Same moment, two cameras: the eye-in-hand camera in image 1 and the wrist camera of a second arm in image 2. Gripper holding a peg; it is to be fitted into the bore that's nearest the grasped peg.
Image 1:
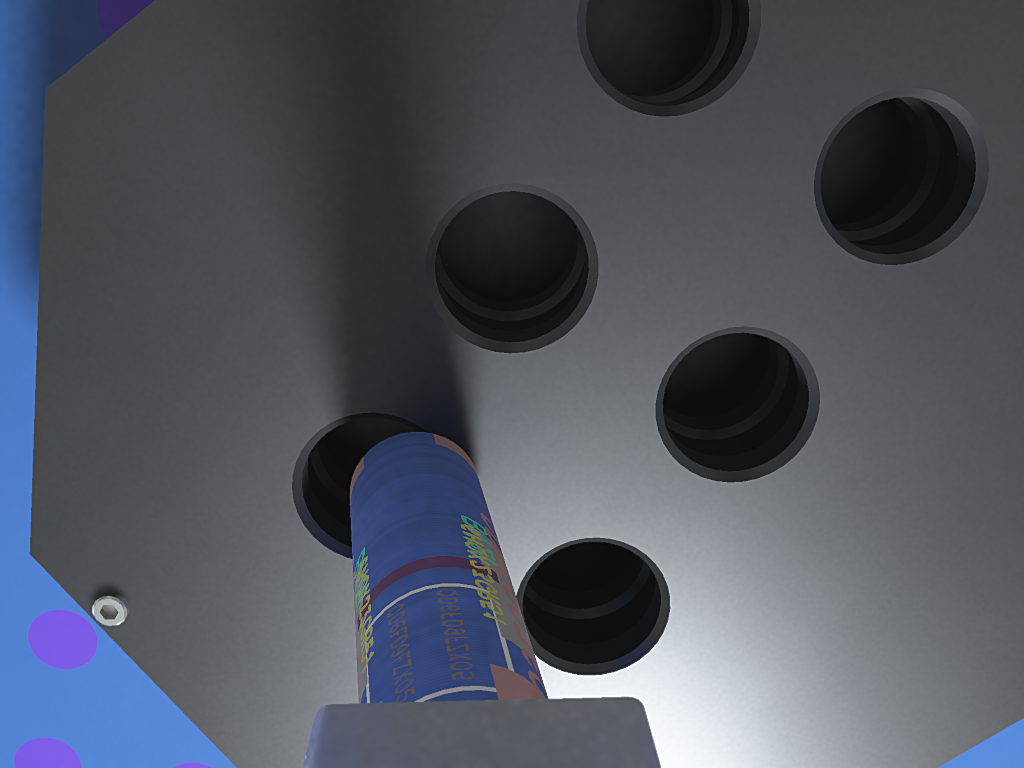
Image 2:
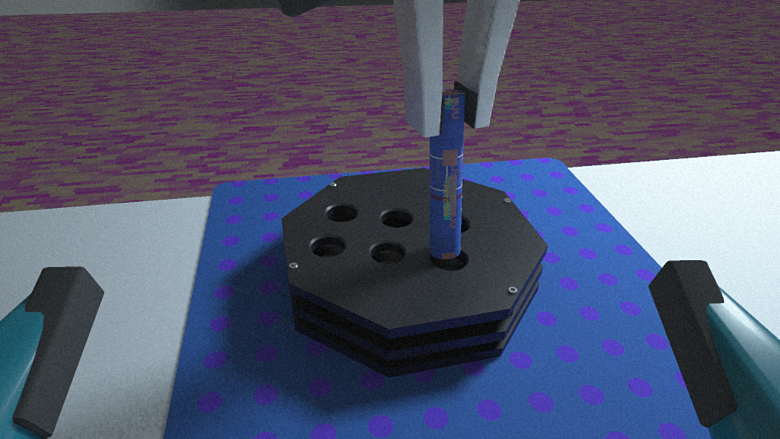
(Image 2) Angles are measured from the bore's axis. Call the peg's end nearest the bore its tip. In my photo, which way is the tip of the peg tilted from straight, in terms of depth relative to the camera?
Toward the camera

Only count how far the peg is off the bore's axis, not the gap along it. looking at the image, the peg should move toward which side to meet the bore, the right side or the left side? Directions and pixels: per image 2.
the right side

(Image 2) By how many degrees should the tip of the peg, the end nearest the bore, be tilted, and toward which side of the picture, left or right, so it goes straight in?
4° to the left

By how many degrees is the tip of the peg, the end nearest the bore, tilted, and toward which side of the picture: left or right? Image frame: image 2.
4° to the right

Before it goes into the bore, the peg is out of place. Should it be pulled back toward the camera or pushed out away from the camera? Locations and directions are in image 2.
Pulled back

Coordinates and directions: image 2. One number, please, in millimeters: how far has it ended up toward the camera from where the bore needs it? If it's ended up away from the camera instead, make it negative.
-5 mm

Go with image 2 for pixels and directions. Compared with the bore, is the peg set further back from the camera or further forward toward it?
Further back
